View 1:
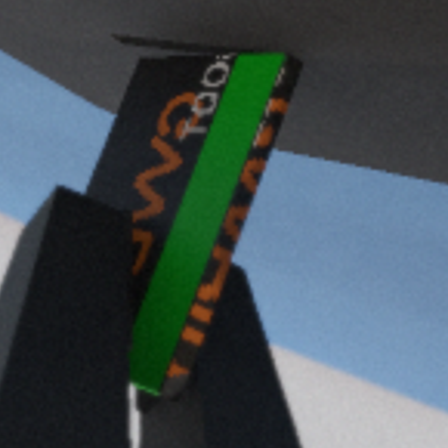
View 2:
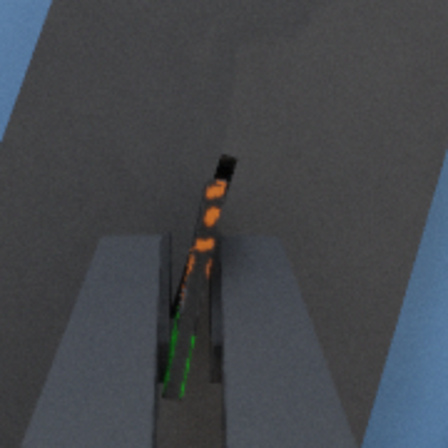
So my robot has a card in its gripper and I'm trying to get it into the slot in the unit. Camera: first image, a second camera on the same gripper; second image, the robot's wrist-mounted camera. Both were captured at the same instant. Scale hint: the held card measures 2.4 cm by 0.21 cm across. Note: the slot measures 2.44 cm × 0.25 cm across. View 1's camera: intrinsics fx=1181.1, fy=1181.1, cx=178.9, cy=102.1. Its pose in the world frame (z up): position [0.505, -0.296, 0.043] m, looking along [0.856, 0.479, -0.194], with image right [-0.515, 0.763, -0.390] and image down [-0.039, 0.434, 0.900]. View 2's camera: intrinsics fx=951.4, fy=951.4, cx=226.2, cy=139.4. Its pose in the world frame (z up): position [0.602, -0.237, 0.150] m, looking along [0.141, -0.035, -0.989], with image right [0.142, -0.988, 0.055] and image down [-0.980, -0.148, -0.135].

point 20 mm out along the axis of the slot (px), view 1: [107, 228]
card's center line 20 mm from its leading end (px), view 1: [141, 248]
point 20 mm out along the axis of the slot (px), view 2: [208, 231]
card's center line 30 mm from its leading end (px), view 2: [194, 287]
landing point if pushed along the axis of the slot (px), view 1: [219, 50]
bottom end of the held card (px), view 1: [215, 59]
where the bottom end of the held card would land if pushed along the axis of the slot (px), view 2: [193, 272]
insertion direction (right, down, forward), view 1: [0.39, -0.90, 0.19]
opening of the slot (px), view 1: [186, 47]

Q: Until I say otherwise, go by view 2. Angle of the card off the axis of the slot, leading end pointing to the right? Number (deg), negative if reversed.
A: +1

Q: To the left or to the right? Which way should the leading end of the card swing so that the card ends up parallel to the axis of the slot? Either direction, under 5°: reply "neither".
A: neither

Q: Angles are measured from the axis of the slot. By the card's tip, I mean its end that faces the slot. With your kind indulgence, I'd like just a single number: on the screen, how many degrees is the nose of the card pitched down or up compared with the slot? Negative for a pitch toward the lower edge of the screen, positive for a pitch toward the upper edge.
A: +3°

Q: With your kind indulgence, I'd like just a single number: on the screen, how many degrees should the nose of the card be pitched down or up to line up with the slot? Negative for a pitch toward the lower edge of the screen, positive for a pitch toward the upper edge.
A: -3°

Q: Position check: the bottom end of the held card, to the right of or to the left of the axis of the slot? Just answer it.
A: left

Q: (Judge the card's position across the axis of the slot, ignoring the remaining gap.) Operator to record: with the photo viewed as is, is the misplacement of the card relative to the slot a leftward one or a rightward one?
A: Leftward
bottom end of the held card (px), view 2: [193, 272]
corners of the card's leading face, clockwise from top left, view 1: [140, 56], [288, 52], [304, 62], [154, 64]

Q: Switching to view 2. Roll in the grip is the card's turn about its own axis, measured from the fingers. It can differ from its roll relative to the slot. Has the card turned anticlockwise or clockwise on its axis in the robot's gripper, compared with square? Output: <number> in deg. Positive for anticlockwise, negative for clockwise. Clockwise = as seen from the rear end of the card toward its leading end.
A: -12

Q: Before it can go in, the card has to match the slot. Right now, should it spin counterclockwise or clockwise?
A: clockwise

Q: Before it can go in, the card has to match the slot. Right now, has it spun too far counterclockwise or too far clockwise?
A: counterclockwise
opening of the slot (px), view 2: [203, 237]
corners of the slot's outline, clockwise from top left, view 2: [221, 153], [238, 158], [185, 322], [168, 317]

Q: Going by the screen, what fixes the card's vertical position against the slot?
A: Bring it higher

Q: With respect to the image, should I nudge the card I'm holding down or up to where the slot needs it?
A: up
